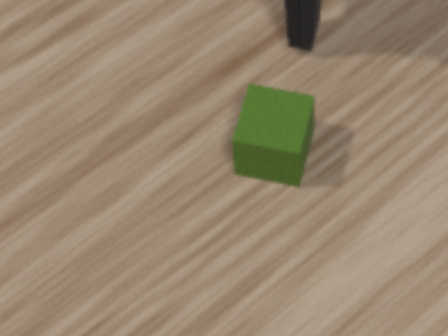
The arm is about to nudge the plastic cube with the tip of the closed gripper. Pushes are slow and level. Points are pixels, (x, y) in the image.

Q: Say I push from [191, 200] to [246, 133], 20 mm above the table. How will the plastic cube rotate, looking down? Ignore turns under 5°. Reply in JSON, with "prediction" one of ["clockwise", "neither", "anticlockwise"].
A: {"prediction": "clockwise"}

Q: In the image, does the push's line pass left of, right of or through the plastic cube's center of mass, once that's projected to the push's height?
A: Left of it

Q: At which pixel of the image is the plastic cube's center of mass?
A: [274, 135]
